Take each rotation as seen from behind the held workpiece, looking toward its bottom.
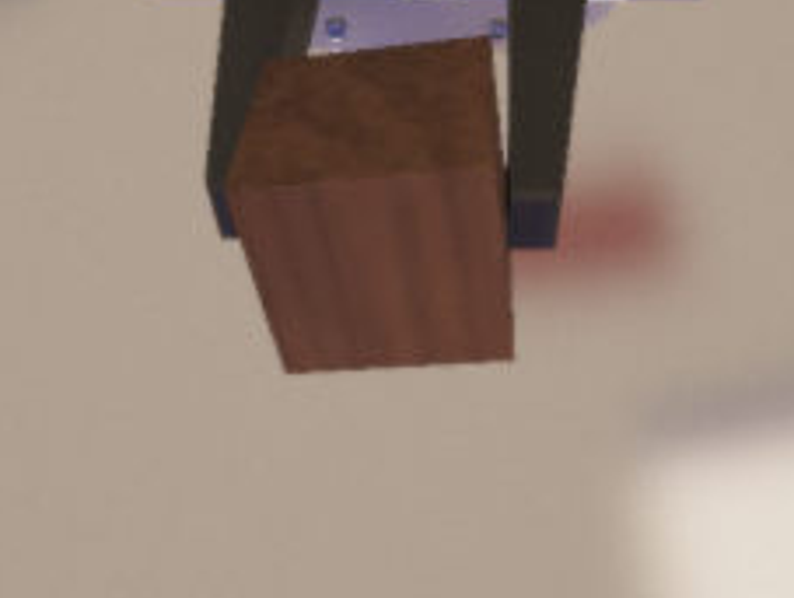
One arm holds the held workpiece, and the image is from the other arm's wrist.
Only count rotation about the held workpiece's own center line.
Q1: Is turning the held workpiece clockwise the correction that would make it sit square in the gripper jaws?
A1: no

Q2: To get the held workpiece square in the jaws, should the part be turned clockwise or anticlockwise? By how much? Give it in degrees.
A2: anticlockwise, 8°
